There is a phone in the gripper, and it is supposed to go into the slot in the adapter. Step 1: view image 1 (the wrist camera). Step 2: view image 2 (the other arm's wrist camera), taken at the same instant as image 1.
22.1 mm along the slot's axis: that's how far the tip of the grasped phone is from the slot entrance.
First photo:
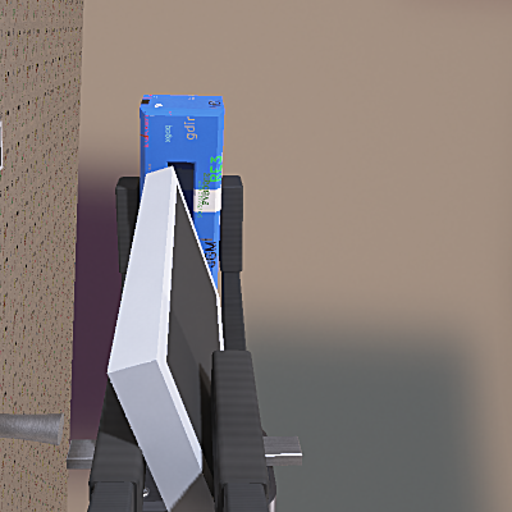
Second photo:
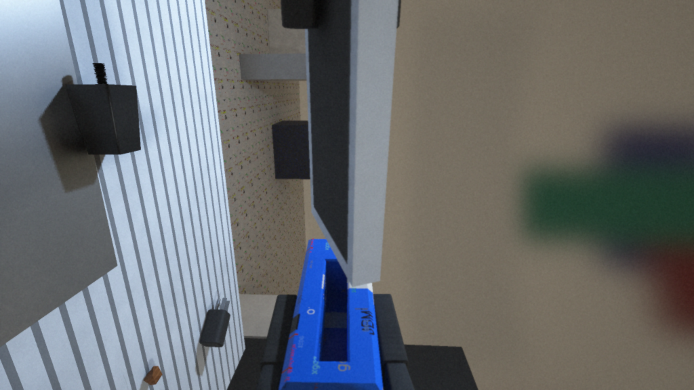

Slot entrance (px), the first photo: (179,228)
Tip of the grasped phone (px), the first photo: (184,238)
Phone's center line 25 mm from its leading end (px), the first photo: (183,275)
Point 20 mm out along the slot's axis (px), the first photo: (178,253)
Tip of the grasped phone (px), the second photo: (339,240)
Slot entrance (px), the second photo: (334,300)
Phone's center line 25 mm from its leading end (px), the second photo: (340,178)
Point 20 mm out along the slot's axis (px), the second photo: (334,256)
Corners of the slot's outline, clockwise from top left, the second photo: (325,259), (347,260), (347,360), (316,359)
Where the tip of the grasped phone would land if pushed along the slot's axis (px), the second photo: (339,288)
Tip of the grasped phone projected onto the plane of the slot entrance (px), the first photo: (184,211)

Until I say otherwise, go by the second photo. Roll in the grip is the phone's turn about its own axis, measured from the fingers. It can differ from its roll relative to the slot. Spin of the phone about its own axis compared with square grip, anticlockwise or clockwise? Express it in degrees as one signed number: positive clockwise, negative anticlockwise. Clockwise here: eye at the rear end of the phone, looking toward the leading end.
-19

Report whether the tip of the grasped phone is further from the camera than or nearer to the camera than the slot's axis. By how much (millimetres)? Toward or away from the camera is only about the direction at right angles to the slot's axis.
7.1 mm further

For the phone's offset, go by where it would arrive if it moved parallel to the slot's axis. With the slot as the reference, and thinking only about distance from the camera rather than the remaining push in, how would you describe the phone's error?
Further from the camera than the target

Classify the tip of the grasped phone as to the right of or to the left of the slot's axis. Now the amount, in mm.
2.0 mm right

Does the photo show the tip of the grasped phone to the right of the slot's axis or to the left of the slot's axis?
Right

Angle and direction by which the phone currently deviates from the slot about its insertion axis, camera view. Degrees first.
19° counterclockwise
